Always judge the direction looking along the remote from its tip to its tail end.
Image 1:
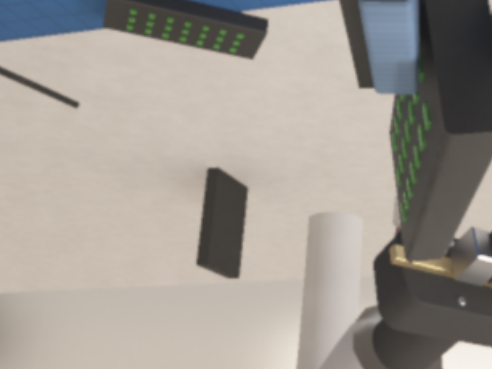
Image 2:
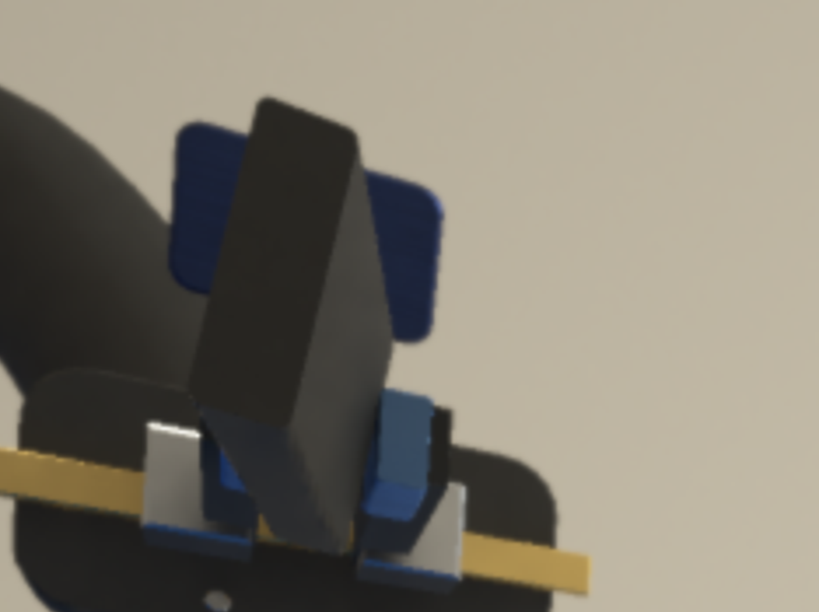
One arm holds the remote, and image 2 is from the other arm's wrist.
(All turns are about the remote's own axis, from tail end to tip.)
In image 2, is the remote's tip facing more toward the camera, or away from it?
Toward

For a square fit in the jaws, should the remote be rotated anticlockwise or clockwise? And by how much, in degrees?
8 degrees anticlockwise
